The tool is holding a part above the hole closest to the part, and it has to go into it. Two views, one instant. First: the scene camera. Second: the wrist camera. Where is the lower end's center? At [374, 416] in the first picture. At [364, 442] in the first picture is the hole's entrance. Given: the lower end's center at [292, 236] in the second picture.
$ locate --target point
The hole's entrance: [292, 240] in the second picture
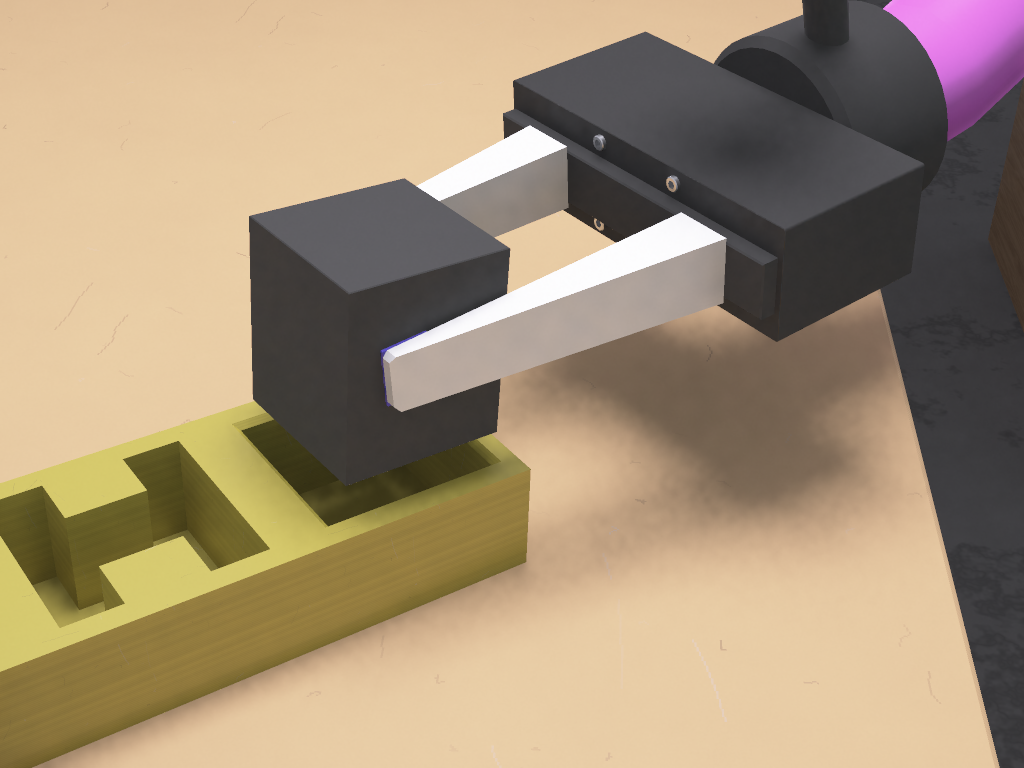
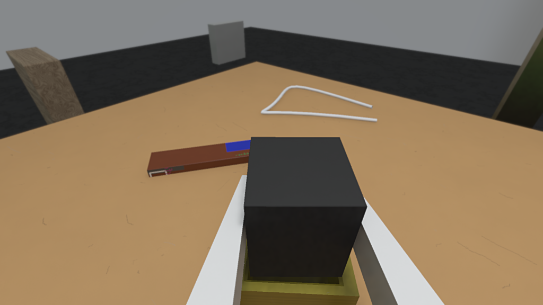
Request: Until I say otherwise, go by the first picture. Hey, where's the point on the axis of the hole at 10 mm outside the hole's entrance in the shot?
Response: [364, 414]
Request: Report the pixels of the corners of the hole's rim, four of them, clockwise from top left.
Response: [240, 425], [396, 373], [492, 460], [328, 521]
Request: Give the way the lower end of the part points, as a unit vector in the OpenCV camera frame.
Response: [-0.07, 0.85, 0.52]
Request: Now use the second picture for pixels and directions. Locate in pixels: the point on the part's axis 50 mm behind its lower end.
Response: [298, 180]
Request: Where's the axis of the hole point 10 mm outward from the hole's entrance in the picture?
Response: [292, 230]
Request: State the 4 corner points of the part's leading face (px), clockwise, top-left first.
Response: [254, 205], [325, 205], [341, 277], [250, 277]
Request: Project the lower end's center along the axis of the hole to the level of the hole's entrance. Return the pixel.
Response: [292, 244]
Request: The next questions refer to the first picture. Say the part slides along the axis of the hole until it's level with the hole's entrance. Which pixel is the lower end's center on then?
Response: [374, 439]
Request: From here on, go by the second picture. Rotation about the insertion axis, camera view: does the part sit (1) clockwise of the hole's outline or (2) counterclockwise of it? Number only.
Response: 2
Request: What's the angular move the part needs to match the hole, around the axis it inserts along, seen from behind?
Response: 3 degrees clockwise
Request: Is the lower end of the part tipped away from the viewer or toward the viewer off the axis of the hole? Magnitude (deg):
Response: away, 3°
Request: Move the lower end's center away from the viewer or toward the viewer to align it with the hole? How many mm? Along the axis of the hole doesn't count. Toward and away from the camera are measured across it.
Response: away, 3.2 mm
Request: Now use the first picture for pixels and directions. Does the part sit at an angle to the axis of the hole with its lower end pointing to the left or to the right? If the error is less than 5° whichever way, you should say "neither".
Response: neither
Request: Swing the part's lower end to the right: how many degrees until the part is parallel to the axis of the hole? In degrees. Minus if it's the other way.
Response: 2
